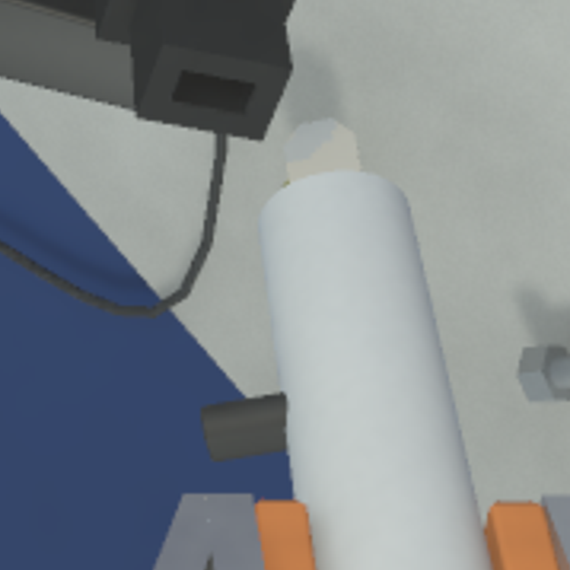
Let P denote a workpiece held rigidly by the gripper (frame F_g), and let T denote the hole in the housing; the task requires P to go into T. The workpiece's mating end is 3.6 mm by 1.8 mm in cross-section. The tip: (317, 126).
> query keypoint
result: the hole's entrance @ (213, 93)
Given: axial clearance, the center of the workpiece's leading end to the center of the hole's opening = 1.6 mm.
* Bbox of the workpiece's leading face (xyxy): [299, 117, 334, 135]
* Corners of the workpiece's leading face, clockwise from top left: (299, 124), (331, 117), (334, 129), (302, 135)
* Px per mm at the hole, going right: 19.4
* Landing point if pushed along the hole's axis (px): (313, 105)
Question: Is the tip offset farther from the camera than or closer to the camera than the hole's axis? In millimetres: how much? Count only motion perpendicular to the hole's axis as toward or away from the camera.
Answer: 2 mm farther
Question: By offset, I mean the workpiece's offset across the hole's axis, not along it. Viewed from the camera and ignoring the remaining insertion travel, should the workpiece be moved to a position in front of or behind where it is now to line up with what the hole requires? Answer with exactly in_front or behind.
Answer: in_front
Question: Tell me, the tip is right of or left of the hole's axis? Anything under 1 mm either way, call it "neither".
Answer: Right
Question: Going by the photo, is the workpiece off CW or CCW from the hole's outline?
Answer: It's off 28° CCW.
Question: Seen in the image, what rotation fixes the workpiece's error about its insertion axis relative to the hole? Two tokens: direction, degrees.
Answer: clockwise 28
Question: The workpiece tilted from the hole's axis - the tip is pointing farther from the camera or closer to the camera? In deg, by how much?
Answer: 0°
